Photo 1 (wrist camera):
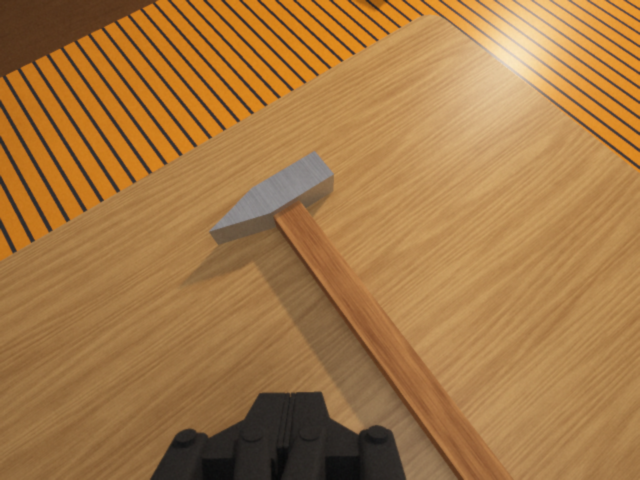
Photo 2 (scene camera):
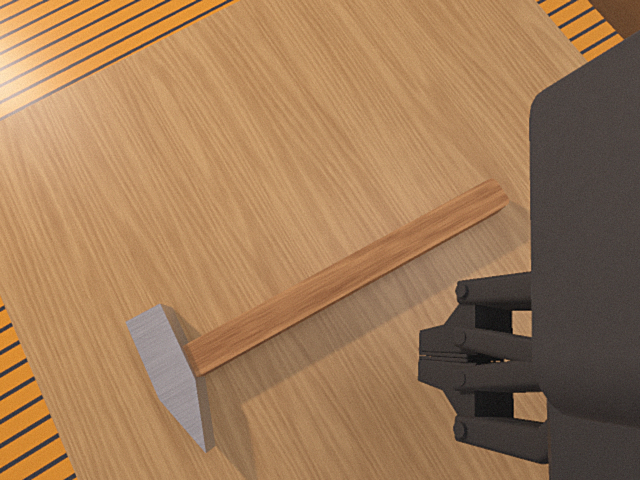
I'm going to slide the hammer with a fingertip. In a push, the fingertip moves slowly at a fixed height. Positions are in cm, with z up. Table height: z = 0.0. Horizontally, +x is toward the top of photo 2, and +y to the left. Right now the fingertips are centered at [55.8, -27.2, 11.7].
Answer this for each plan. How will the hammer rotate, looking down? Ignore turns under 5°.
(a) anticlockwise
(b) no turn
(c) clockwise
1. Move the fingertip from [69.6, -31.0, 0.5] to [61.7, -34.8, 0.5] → c
